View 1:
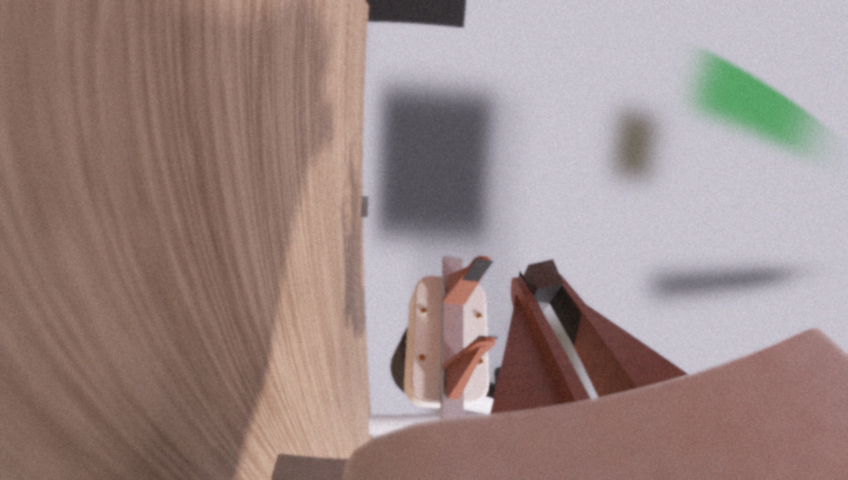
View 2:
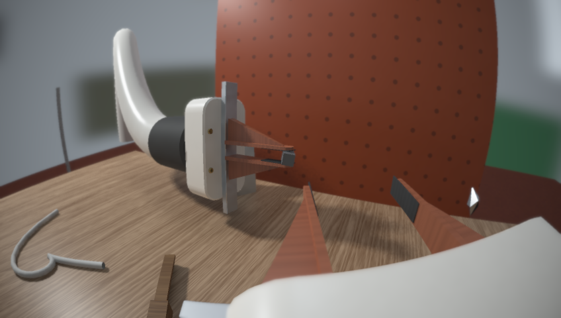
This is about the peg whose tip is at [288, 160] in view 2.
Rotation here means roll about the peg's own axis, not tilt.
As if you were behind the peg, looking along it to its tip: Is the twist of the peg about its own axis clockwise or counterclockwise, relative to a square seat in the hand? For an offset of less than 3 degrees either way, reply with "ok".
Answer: Counterclockwise
